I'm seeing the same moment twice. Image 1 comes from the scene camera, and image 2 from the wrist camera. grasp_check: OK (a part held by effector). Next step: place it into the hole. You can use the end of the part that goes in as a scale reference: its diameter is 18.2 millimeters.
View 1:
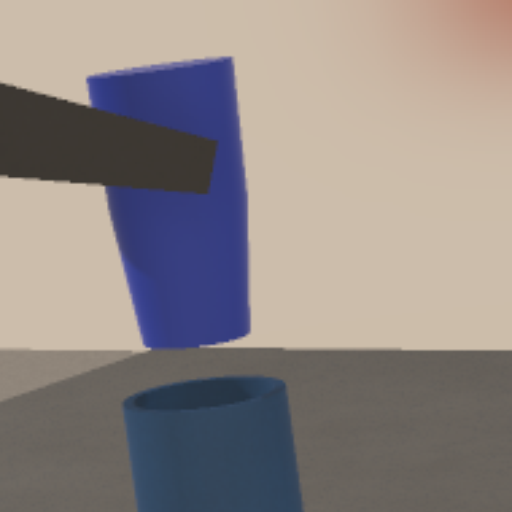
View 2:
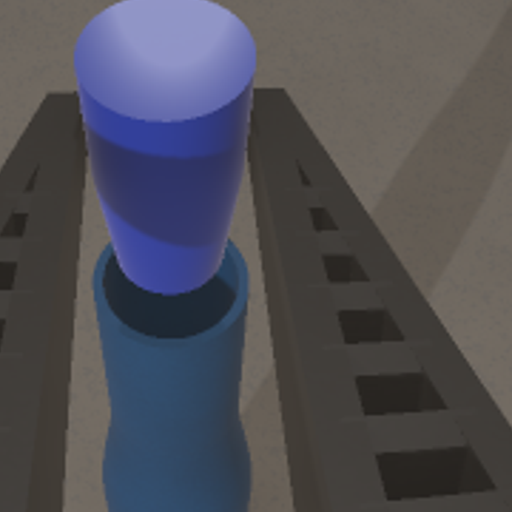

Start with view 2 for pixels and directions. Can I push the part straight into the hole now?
Yes. It's lined up and straight, so guide it straight in.

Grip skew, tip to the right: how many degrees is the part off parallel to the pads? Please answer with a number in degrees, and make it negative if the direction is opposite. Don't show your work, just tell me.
0

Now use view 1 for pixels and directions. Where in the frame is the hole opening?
[203, 393]

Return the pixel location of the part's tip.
[196, 338]

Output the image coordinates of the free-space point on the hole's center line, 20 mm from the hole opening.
[182, 243]

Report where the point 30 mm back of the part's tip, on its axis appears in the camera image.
[165, 111]

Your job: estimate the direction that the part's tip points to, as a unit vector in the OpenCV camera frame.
[0.14, 0.99, 0.03]

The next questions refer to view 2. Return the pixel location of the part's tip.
[169, 249]

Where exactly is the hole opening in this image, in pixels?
[170, 280]

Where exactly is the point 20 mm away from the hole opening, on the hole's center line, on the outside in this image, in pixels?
[168, 191]

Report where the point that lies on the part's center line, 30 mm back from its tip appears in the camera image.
[165, 92]

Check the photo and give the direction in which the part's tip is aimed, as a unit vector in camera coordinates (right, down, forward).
[-0.05, 0.71, 0.70]

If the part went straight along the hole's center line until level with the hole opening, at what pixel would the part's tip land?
[170, 279]

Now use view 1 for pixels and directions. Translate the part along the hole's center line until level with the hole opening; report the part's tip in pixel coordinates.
[204, 393]

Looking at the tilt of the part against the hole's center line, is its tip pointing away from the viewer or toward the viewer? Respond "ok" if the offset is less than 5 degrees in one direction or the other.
ok
